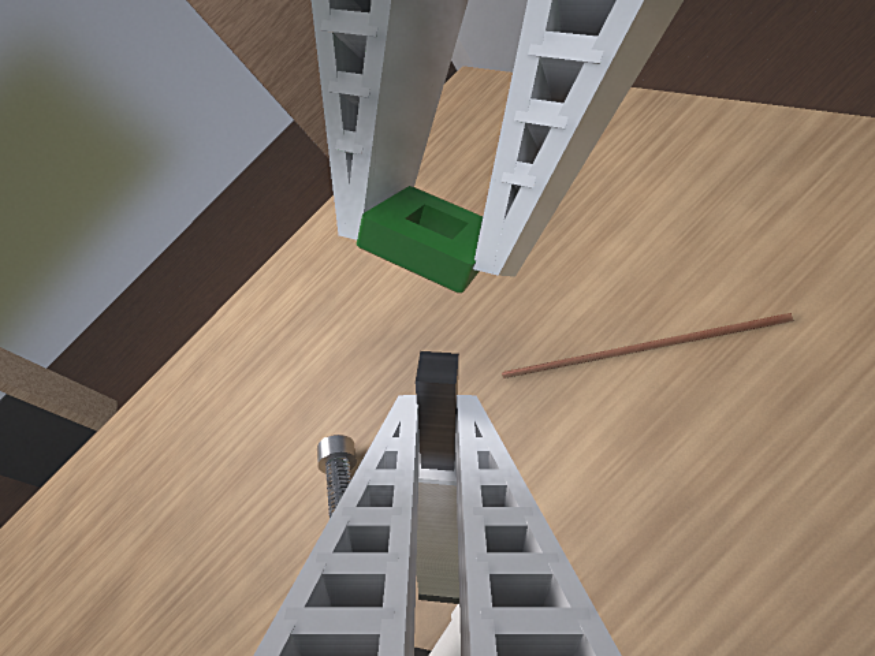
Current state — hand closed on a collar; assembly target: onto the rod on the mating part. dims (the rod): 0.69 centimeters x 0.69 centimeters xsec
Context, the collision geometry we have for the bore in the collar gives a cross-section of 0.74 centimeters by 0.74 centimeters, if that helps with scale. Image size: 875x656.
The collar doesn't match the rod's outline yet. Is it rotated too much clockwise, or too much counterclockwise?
It's rotated too much clockwise.
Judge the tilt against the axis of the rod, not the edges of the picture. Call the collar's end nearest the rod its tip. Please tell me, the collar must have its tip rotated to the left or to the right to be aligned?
To the right.
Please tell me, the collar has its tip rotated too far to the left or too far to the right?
Too far to the left.
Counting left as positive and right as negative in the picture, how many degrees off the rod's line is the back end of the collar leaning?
-16°
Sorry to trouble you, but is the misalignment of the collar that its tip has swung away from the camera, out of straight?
No
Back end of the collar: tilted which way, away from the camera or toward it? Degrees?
Away from the camera, 8°
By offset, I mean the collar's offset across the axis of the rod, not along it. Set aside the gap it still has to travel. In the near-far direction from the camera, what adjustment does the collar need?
Move it nearer the camera.
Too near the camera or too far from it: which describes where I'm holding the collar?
Too far from it.
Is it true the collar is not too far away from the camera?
No
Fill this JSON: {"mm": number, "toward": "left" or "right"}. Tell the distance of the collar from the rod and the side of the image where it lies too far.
{"mm": 0.9, "toward": "left"}
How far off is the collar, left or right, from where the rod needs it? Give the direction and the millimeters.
0.9 mm left
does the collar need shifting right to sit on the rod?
yes
